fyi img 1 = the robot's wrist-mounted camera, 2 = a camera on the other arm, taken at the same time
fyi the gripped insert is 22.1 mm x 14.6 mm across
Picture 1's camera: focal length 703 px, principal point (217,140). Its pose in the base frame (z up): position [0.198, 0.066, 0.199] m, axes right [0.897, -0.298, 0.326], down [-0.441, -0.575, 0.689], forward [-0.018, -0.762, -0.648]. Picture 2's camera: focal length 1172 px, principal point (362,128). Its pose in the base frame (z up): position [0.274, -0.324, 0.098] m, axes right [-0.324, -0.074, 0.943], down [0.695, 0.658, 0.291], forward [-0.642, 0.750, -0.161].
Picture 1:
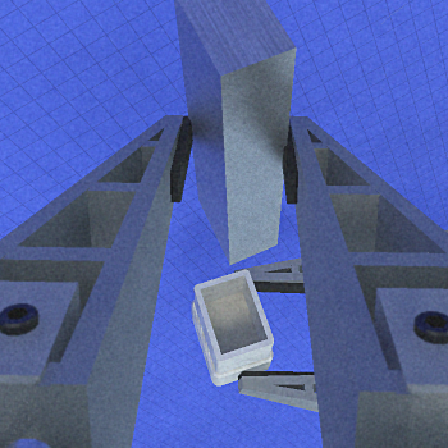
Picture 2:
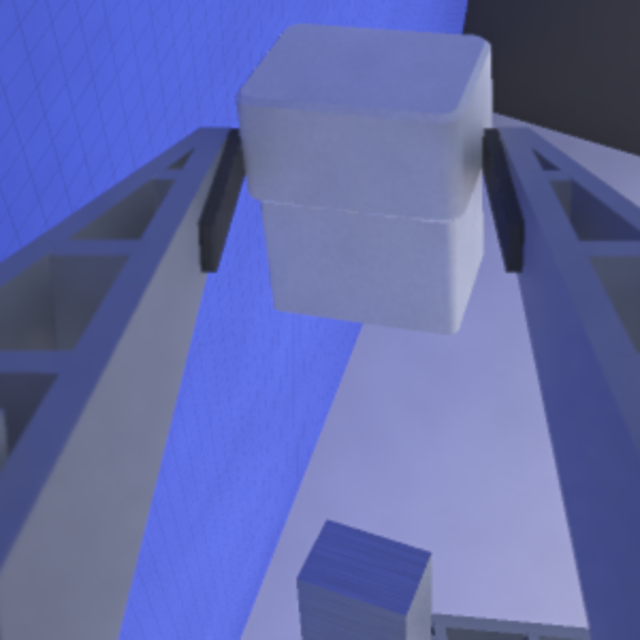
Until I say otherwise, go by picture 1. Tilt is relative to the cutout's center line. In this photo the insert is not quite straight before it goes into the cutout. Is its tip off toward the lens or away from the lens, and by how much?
Toward the lens, 2°
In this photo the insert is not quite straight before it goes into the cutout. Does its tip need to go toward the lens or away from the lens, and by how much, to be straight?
Away from the lens, 2°
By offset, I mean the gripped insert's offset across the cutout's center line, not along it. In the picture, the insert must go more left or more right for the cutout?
More right
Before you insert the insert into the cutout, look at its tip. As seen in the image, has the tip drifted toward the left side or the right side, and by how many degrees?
The right side, 3 degrees
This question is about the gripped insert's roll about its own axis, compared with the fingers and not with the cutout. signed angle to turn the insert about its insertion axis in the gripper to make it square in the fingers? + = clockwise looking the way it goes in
+26°
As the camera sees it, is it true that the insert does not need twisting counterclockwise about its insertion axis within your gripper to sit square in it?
Yes
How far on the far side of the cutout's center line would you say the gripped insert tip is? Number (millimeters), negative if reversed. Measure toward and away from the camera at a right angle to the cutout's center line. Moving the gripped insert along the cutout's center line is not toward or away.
6.6
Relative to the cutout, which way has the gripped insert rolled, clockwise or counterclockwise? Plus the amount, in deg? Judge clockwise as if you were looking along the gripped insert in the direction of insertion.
counterclockwise, 6 deg
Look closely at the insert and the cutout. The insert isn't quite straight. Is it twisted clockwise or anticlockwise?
anticlockwise
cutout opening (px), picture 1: (233,313)
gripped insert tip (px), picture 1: (237,222)
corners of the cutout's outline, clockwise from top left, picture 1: (200,289), (244,275), (267,339), (221,354)
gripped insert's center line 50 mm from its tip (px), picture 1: (235,127)
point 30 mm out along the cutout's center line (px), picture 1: (236,288)
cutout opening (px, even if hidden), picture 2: (380,278)
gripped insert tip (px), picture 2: (364,565)
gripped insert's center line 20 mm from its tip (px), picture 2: (367,628)
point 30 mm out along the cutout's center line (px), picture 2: (390,416)
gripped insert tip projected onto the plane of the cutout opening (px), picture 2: (338,277)
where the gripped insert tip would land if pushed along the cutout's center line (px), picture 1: (230,295)
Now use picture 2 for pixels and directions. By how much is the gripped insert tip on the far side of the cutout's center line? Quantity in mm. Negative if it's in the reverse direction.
1.2
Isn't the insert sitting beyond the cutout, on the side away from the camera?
Yes
